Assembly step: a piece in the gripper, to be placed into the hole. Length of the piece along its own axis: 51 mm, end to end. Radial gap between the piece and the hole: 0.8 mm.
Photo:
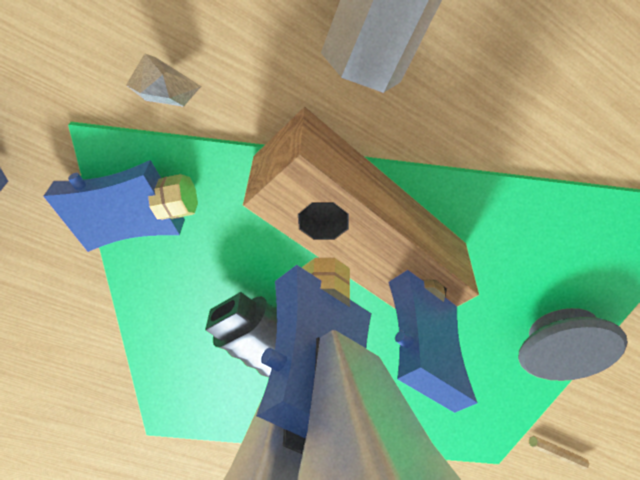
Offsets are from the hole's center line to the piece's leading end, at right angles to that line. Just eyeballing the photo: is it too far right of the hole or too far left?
It's too far right.
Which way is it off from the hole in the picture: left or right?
Right
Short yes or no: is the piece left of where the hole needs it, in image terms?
No
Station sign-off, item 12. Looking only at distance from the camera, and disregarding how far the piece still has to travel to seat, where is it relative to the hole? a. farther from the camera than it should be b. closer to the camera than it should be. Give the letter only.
a
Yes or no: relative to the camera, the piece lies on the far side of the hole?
Yes
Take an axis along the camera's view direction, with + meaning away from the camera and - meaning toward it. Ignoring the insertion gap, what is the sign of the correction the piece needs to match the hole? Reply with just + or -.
-
